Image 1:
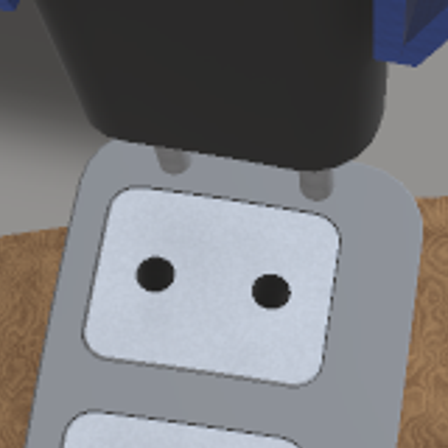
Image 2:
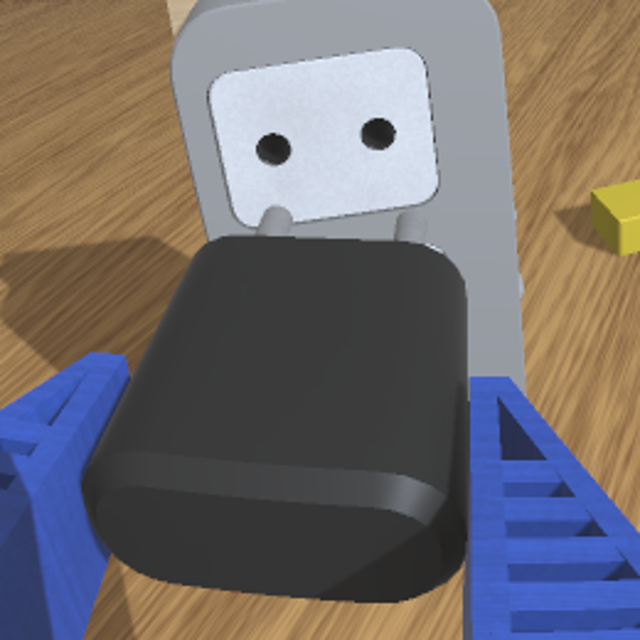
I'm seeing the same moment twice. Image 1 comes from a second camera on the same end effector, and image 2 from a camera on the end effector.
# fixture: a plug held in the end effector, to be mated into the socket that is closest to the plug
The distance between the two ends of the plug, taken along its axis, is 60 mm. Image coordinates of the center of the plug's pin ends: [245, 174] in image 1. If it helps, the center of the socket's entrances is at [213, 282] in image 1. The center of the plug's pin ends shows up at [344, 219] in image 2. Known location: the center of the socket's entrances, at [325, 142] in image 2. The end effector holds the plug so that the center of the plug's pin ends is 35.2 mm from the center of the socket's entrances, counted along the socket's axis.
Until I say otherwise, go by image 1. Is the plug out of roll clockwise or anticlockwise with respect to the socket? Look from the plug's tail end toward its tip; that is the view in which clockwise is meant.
clockwise
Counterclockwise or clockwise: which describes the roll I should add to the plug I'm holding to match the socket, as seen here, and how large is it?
Counterclockwise, 7°.
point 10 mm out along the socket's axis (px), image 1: [216, 259]
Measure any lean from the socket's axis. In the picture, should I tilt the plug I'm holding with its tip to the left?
Yes
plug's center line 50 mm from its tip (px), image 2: [282, 473]
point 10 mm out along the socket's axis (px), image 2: [327, 165]
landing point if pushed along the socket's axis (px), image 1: [228, 270]
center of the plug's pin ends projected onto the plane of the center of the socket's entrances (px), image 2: [335, 127]
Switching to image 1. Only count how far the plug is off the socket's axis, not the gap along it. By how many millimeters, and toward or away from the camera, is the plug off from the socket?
2.5 mm away from the camera.
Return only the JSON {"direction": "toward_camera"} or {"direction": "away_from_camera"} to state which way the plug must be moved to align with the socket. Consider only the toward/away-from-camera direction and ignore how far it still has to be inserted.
{"direction": "toward_camera"}
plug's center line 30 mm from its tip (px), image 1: [221, 42]
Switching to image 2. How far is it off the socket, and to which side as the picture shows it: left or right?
1.9 mm to the right
